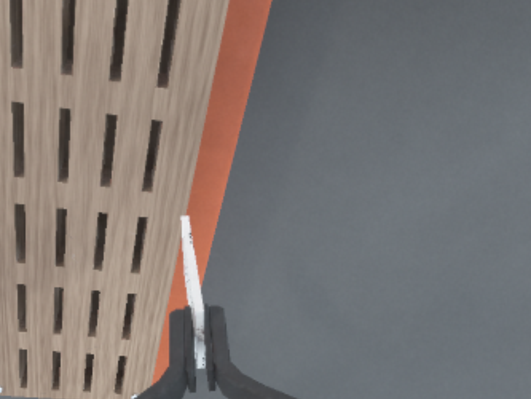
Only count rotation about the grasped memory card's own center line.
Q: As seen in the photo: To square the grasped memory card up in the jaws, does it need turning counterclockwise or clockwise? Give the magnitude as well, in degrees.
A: counterclockwise, 3°

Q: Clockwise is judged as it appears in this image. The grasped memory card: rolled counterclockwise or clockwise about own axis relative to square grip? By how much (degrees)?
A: clockwise, 3°

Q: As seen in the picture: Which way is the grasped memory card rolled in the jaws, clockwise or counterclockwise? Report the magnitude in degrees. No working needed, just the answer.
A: clockwise, 3°
